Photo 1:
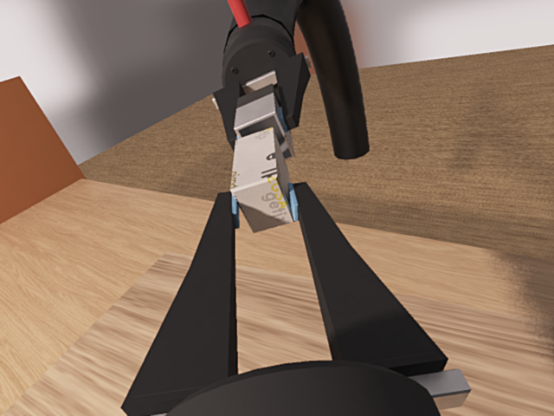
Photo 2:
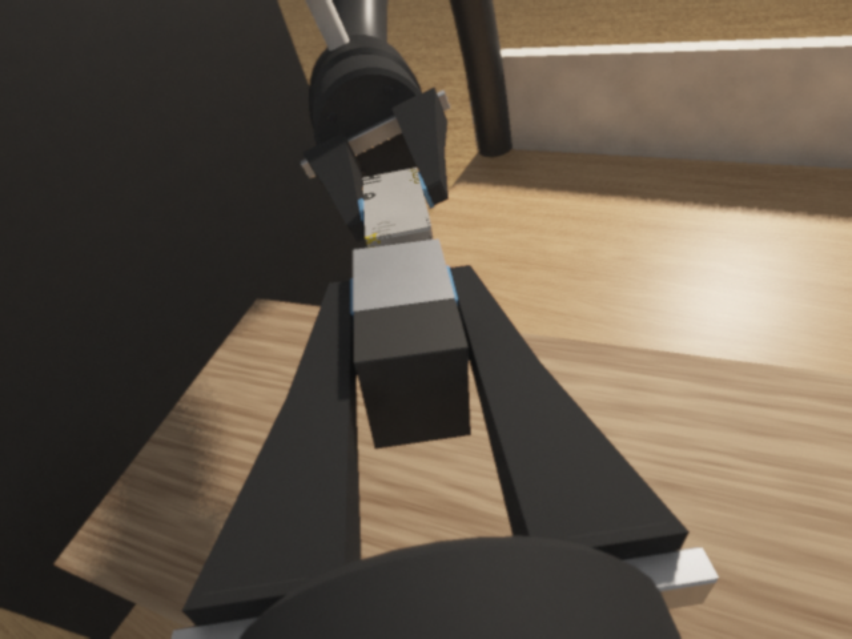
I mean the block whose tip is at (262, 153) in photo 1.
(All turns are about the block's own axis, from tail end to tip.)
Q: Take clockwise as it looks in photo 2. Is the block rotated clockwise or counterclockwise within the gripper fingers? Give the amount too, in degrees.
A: clockwise, 14°

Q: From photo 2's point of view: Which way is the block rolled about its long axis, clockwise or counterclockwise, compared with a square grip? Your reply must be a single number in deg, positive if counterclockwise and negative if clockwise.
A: -14
